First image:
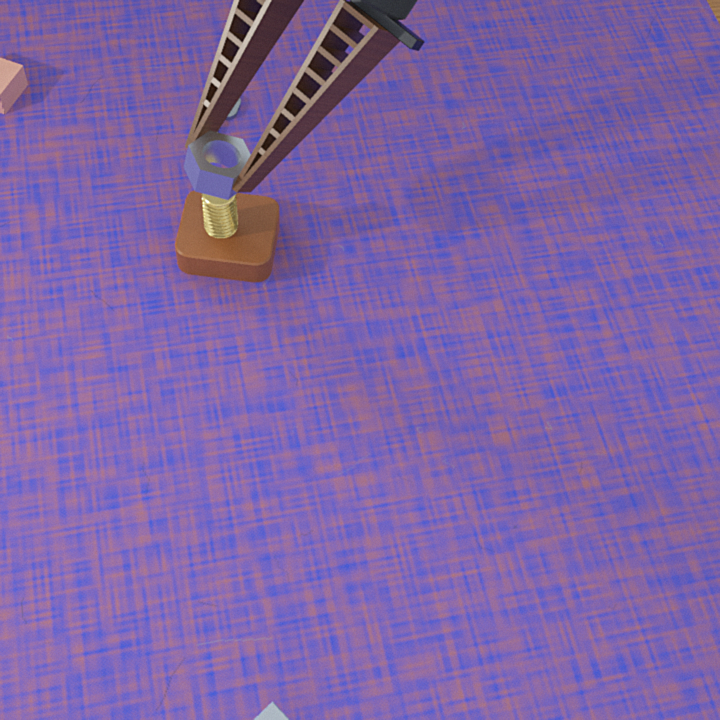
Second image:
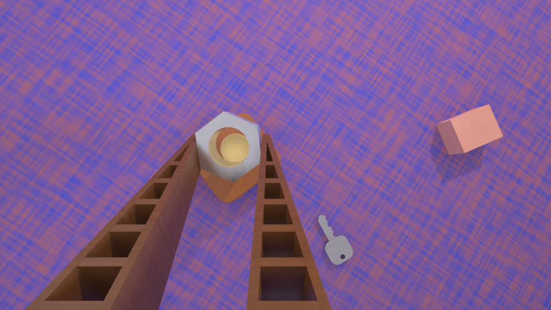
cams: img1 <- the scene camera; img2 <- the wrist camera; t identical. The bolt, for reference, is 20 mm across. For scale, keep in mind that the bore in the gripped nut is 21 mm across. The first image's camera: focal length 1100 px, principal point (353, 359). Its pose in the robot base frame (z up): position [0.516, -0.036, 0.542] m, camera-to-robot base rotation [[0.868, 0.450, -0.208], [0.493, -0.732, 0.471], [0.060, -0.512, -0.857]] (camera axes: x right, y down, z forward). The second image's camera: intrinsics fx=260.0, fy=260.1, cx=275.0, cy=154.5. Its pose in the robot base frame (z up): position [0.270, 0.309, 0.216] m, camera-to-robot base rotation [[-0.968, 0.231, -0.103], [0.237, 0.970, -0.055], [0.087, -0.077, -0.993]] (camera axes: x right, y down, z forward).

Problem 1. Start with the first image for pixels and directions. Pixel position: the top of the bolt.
(218, 192)
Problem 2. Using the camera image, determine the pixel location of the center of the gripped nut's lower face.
(216, 176)
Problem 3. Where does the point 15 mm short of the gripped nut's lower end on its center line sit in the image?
(221, 156)
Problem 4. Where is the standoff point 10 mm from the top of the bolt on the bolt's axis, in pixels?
(218, 180)
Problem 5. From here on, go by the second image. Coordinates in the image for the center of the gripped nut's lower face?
(233, 144)
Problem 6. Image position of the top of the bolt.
(235, 148)
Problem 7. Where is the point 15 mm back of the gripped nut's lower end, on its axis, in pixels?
(229, 147)
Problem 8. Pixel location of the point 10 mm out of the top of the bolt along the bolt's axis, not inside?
(234, 146)
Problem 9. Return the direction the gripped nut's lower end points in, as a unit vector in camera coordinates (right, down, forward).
[0.00, -0.14, 0.99]
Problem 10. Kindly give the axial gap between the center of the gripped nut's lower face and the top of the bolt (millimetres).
14.4 mm
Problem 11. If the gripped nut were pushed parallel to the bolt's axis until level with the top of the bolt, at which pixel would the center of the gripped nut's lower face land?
(235, 146)
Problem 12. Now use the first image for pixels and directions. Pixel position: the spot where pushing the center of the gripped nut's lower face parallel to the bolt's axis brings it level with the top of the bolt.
(217, 192)
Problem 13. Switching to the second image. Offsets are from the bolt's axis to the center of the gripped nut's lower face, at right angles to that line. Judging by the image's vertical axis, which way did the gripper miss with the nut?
Up
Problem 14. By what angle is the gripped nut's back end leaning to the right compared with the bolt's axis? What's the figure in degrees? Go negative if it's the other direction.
-5
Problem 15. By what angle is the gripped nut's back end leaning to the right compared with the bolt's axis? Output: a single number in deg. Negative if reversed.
-5
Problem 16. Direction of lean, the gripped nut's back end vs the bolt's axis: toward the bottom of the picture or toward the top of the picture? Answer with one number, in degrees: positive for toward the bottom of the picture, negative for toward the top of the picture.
13
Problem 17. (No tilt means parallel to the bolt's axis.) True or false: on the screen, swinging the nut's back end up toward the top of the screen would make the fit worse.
False
